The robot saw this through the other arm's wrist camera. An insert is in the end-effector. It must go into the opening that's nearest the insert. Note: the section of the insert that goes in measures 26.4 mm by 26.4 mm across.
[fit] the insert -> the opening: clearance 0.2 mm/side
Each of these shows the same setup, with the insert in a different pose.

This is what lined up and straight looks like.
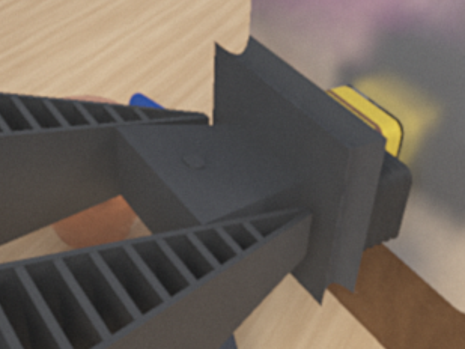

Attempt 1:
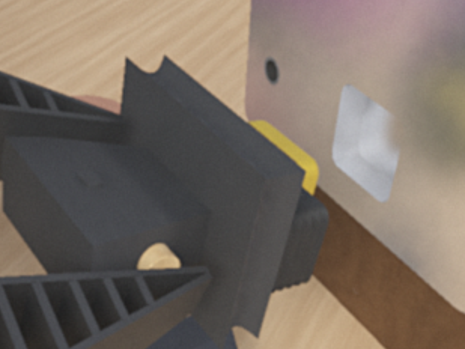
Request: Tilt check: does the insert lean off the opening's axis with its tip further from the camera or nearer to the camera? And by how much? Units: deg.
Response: further, 8°
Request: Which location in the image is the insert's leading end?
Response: (279,182)
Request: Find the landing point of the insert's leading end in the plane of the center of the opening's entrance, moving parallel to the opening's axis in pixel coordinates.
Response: (364,156)
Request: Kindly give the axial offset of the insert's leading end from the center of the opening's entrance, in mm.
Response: 29.2 mm
